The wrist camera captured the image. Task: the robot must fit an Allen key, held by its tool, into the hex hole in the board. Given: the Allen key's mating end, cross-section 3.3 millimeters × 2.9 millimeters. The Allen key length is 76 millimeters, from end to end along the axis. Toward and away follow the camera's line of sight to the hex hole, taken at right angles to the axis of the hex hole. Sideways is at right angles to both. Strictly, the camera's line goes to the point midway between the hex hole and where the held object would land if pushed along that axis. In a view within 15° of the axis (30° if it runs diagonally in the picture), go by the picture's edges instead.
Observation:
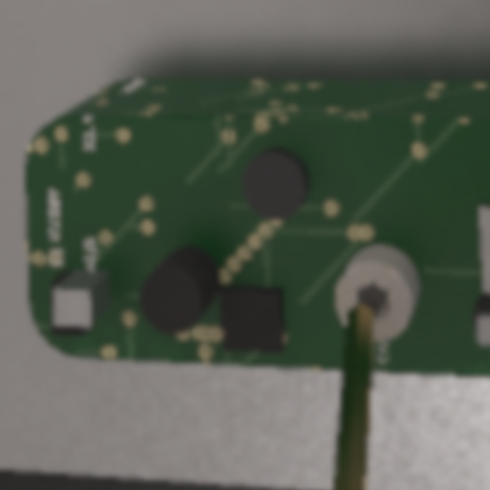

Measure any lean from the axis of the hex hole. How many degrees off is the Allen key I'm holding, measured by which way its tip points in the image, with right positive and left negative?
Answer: -11.8°

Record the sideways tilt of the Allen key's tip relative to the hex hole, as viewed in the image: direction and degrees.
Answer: Left, 11.8°

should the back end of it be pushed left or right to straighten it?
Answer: left
